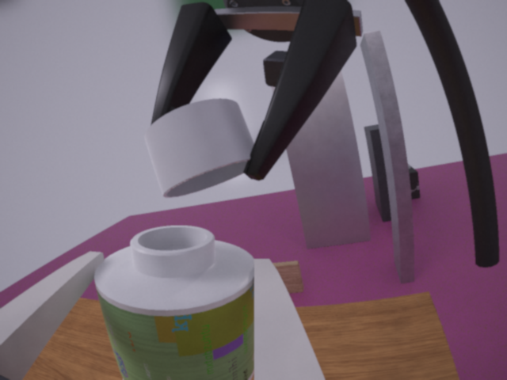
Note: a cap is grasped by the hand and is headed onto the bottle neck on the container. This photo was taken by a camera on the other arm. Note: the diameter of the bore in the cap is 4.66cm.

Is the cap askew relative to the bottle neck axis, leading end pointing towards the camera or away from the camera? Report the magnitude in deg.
towards, 19°

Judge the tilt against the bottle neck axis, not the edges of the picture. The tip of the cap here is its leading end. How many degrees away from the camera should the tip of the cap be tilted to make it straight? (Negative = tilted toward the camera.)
19°

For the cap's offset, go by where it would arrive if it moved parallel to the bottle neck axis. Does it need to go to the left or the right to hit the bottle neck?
left

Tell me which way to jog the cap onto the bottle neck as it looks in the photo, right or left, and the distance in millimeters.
Left, 22 millimeters

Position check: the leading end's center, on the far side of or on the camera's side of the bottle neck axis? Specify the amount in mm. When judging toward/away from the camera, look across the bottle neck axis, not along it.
camera's side, 9 mm

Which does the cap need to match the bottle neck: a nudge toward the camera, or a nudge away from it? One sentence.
It needs a nudge away from the camera.
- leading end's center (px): (212,179)
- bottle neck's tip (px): (172,237)
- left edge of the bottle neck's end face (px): (132,239)
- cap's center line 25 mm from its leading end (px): (195,132)
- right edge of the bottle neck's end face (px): (212,235)
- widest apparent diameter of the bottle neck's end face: 81 px
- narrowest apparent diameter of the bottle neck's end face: 27 px
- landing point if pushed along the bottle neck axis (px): (214,241)
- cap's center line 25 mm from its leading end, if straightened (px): (211,127)
